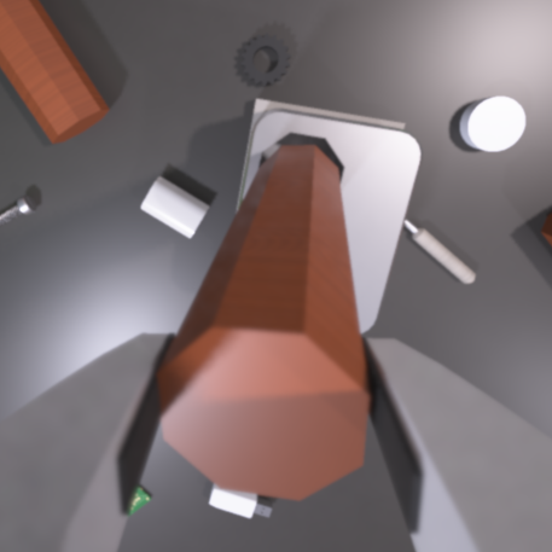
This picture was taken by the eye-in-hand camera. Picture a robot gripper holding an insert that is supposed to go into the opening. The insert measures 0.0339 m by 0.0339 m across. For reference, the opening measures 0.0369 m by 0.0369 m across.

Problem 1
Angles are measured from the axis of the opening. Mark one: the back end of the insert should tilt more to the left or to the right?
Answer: right

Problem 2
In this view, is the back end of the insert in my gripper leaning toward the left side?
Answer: Yes

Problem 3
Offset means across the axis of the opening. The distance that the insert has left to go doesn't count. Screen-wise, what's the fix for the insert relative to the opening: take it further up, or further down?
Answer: Take it further up on the screen.

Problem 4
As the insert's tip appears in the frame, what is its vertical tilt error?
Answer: Tip tilted up
